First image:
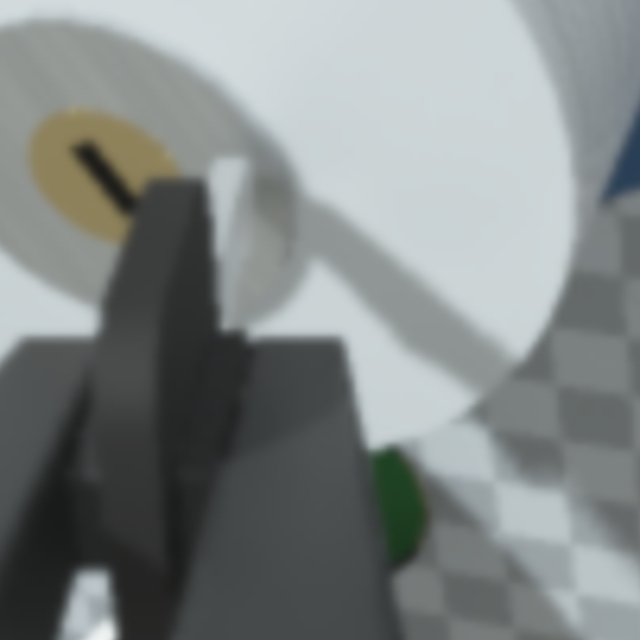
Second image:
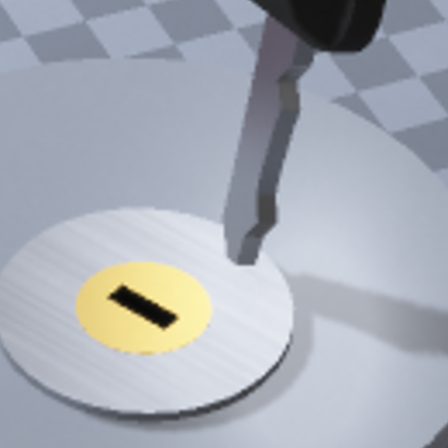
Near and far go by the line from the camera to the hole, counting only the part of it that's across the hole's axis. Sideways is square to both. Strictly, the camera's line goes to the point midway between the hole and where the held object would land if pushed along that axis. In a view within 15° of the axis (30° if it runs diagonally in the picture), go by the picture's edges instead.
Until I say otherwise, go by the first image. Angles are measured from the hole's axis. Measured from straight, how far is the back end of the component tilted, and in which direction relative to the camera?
23°, toward the camera

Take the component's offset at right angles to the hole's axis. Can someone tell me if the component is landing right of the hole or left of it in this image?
It's landing right of it.

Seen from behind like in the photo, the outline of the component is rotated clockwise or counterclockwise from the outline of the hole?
clockwise

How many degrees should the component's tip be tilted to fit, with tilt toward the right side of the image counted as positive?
6°

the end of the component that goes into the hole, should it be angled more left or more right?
right

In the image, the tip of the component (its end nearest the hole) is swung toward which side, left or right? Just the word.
left

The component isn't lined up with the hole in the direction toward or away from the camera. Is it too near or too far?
Too near
